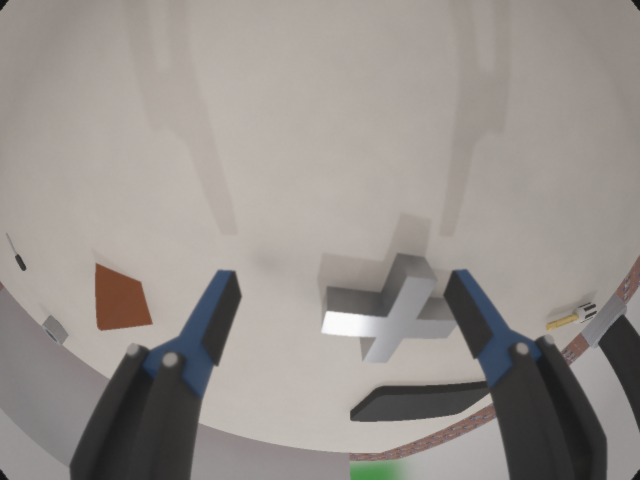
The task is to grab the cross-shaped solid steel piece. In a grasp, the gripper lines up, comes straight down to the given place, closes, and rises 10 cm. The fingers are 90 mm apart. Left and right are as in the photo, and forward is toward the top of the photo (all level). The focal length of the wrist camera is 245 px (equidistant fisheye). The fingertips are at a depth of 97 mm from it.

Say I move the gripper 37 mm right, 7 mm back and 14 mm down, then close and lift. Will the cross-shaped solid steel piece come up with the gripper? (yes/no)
yes
